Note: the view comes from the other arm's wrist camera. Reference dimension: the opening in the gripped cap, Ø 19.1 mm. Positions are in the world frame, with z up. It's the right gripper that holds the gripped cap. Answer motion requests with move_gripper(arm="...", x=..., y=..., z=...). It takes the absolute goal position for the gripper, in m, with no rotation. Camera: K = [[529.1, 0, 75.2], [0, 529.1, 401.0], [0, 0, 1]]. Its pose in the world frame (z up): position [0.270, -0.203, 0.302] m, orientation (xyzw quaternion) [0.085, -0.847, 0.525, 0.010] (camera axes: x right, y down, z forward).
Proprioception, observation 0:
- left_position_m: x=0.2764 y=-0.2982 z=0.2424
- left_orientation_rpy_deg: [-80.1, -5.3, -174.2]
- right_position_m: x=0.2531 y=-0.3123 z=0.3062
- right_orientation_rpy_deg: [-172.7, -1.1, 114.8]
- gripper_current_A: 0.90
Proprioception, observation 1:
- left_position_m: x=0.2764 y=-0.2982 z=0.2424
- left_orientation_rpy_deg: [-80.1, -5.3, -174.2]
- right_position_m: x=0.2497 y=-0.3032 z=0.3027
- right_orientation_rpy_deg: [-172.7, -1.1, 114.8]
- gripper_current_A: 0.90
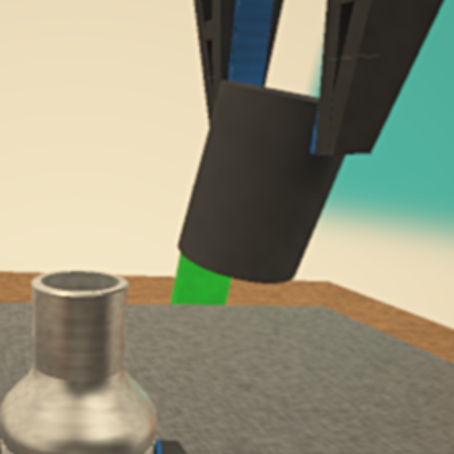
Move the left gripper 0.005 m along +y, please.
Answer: move_gripper(arm="left", x=0.2764, y=-0.2932, z=0.2424)
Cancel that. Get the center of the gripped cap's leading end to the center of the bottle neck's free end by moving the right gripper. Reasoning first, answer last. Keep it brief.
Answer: Now at x=0.2497 y=-0.3032 z=0.3027
Move by x=0.0276 y=0.0083 z=-0.0059
x: 0.2497 + 0.0276 = 0.2773
y: -0.3032 + 0.0083 = -0.2949
z: 0.3027 - 0.0059 = 0.2968
So: move_gripper(arm="right", x=0.2773, y=-0.2949, z=0.2968)
